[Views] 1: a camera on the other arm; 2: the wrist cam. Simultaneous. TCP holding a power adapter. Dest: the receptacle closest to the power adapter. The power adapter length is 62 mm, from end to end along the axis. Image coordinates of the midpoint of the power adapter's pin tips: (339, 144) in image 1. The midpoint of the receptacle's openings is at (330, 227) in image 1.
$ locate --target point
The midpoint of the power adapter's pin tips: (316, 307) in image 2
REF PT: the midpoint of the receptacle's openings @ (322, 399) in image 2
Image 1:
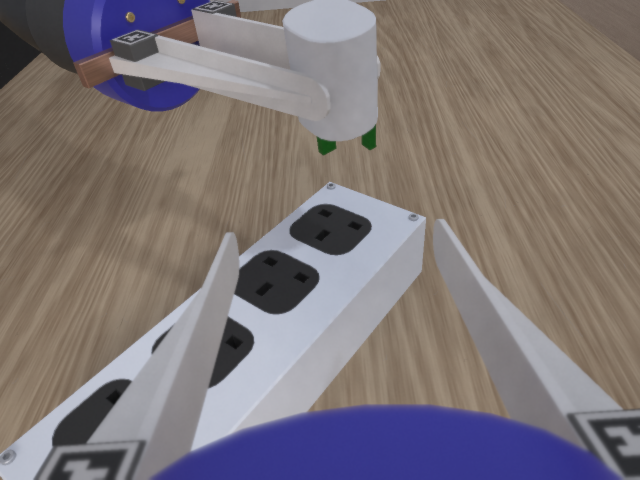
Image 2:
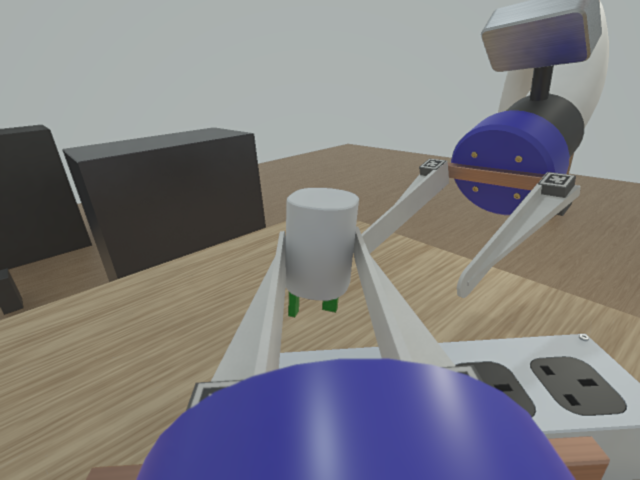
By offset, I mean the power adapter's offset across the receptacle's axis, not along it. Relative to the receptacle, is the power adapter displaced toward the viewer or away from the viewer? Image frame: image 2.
Away from the viewer
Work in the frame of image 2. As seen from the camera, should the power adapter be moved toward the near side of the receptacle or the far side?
near
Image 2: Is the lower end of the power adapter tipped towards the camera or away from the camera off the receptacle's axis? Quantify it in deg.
3 degrees towards
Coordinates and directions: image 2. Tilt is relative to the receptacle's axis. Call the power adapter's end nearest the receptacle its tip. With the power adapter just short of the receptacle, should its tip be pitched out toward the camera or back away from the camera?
Back away from the camera
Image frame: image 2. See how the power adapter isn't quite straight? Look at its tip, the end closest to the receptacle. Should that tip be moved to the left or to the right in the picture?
Right
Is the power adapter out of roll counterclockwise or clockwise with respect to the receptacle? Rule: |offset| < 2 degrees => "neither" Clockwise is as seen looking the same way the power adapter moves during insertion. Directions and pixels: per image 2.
Clockwise
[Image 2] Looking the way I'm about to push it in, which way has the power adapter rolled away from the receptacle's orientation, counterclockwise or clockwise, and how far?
Clockwise, 18°.
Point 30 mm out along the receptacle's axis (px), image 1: (326, 185)
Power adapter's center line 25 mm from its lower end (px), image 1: (335, 100)
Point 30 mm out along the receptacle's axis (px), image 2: (319, 360)
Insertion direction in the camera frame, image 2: [0.06, 0.90, 0.42]
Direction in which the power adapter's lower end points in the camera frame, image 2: [-0.05, 0.93, 0.37]
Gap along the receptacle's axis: 58.6 mm
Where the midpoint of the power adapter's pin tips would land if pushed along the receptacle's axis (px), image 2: (321, 384)
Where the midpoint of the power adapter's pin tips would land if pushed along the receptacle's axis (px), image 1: (345, 234)
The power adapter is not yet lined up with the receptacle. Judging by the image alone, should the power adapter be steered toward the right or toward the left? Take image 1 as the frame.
Toward the left
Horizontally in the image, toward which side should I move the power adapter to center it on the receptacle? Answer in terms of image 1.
The left.
